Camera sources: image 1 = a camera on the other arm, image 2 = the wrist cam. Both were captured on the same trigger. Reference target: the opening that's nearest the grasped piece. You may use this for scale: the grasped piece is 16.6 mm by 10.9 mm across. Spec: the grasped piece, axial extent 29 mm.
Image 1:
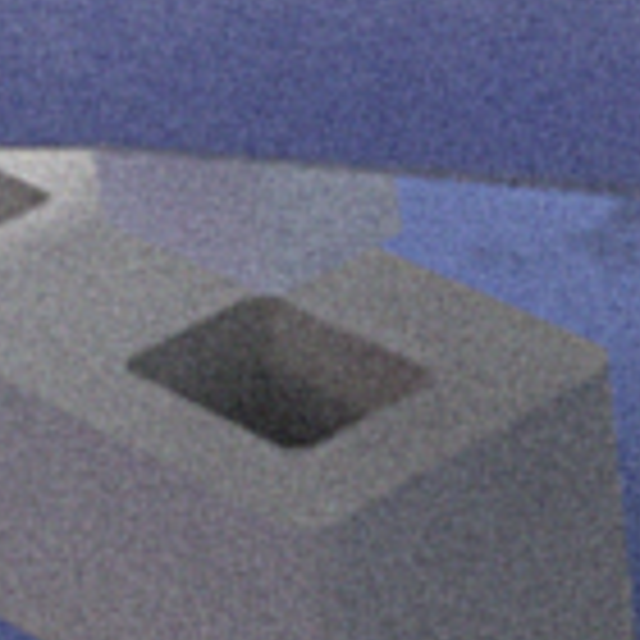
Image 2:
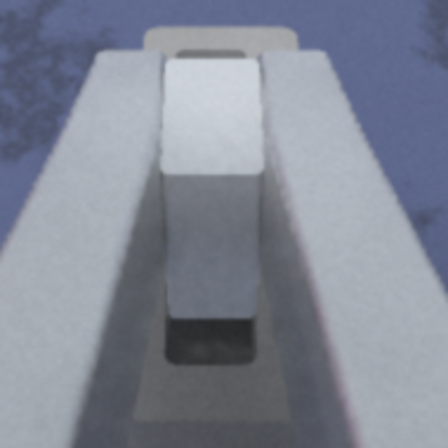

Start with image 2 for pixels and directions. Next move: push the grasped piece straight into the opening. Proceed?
Yes. It's lined up and straight, so push it straight in.
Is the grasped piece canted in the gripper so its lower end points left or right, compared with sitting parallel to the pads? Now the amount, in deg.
0°
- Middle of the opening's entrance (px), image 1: [278, 370]
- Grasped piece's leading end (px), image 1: [253, 224]
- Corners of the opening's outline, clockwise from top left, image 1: [114, 364], [260, 290], [444, 375], [297, 457]
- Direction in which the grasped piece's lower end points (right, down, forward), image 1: [0.04, 0.77, 0.63]
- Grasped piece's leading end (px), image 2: [212, 260]
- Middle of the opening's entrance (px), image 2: [210, 303]
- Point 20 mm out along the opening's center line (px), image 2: [210, 218]
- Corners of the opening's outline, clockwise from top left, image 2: [168, 246], [253, 246], [257, 365], [163, 365]
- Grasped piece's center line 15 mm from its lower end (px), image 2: [212, 191]
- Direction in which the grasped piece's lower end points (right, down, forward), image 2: [0.00, 0.73, 0.68]
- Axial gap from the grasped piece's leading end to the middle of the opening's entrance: 10 mm
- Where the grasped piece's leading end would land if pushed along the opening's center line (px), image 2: [212, 301]
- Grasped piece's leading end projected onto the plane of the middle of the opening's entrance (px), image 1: [277, 367]
